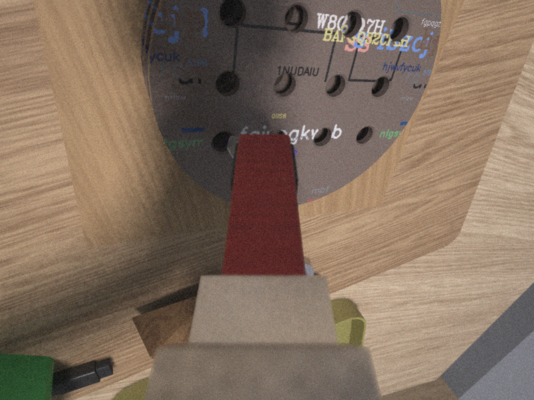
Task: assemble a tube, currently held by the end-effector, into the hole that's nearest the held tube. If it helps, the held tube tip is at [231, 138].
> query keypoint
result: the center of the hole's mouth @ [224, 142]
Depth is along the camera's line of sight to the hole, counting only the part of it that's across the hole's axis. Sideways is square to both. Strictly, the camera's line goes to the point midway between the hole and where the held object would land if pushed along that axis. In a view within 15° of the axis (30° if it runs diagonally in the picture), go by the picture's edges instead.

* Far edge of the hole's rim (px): [229, 150]
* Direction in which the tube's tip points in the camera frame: [-0.37, -0.54, 0.75]
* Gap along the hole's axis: 0 mm
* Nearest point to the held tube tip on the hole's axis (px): [224, 143]
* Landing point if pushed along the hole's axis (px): [231, 137]
